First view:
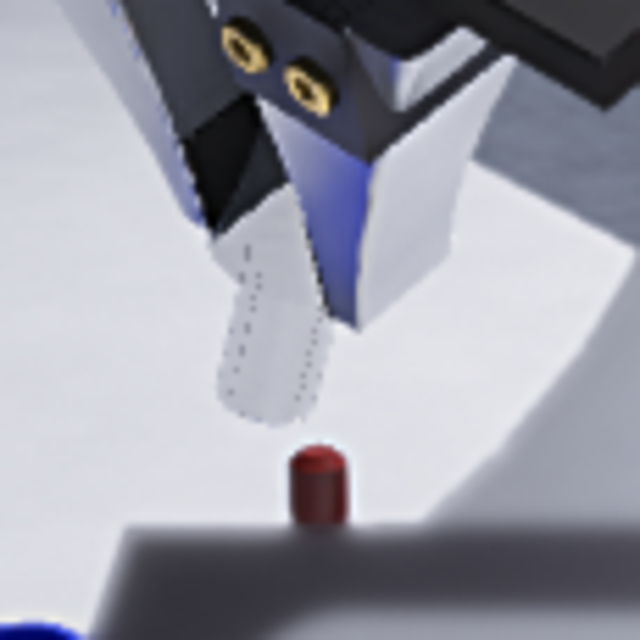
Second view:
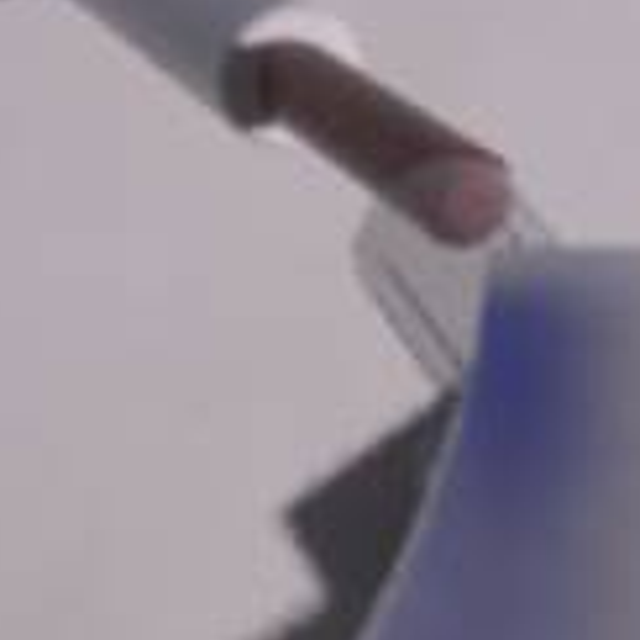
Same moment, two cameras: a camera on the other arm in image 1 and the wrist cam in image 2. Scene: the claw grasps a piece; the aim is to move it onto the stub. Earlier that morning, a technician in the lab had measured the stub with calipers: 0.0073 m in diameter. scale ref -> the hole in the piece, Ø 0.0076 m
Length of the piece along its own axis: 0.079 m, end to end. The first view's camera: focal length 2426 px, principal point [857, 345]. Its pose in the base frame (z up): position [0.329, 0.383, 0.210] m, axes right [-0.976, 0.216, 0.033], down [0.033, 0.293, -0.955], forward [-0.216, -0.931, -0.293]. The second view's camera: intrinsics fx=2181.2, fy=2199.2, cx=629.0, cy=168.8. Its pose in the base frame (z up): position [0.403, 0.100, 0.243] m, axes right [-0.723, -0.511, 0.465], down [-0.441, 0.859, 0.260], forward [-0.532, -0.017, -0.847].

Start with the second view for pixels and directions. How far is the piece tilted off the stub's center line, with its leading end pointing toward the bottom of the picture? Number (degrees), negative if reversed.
-19
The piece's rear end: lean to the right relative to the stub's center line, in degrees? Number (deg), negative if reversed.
4
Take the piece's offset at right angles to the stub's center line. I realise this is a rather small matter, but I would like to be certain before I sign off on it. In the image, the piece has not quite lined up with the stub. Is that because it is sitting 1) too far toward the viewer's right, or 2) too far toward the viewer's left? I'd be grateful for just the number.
2
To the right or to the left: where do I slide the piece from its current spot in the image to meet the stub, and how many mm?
To the right, 6.1 mm
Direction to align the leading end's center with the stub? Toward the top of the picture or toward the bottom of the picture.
down
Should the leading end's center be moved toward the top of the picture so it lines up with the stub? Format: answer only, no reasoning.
no
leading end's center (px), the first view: [264, 398]
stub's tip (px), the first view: [317, 449]
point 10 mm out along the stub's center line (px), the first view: [314, 369]
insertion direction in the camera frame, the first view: [-0.03, 0.96, 0.29]
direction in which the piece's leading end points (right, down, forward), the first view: [-0.31, 0.84, 0.44]
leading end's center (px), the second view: [433, 229]
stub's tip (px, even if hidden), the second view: [474, 203]
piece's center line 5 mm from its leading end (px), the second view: [468, 274]
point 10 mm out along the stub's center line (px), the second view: [537, 246]
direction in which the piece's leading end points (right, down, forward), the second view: [-0.50, -0.54, 0.68]
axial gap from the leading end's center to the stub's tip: 7.4 mm
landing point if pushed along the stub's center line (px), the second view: [390, 198]
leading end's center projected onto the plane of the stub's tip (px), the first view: [267, 458]
